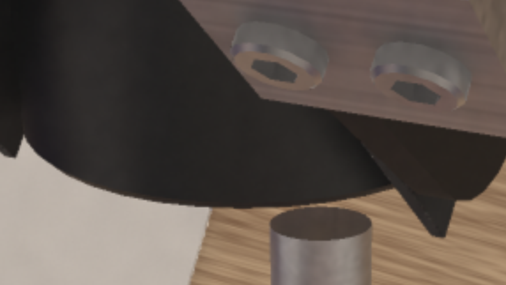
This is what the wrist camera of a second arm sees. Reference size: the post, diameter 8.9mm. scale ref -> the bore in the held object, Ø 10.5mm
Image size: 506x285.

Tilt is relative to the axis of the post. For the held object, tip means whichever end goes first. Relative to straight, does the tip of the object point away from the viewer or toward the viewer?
away
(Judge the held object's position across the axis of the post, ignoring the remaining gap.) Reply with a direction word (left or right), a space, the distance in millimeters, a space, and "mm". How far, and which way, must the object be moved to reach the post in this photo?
right 5.4 mm
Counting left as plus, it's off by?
5.4 mm
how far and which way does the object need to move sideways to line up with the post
5.4 mm right
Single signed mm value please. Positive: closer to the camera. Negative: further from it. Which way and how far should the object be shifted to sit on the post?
-0.7
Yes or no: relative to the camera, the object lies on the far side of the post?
No
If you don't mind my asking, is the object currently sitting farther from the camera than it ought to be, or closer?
closer
